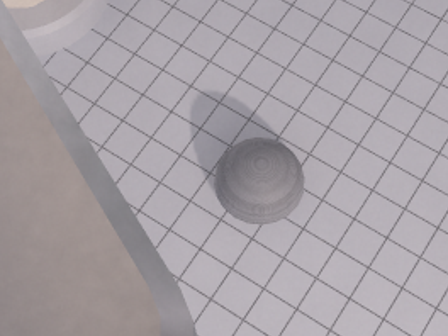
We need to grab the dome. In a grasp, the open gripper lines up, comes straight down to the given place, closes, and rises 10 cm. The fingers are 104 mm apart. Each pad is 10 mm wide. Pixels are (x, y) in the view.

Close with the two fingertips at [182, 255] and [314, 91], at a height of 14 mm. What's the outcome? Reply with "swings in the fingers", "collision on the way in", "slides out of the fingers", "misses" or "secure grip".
slides out of the fingers
